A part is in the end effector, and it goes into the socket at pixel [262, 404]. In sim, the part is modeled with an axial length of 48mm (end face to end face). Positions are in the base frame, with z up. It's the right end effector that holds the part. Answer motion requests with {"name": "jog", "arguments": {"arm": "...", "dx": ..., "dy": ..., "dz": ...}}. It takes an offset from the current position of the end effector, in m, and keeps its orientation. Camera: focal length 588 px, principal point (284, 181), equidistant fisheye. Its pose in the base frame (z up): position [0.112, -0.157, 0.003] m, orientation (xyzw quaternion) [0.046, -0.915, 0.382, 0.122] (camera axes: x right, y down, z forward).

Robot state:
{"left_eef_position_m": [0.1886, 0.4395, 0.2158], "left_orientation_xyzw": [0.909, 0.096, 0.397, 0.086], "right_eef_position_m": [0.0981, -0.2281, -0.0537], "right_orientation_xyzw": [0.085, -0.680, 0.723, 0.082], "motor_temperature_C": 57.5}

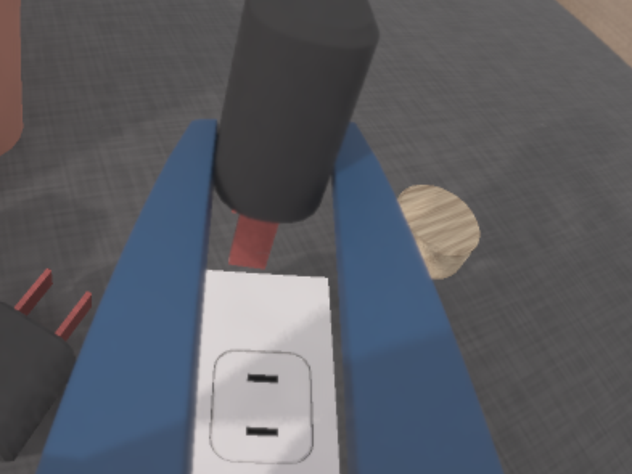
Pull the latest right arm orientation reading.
[0.085, -0.680, 0.723, 0.082]
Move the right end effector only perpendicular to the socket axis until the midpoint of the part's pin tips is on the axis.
{"name": "jog", "arguments": {"arm": "right", "dx": -0.0060, "dy": 0.0157, "dz": 0.0009}}
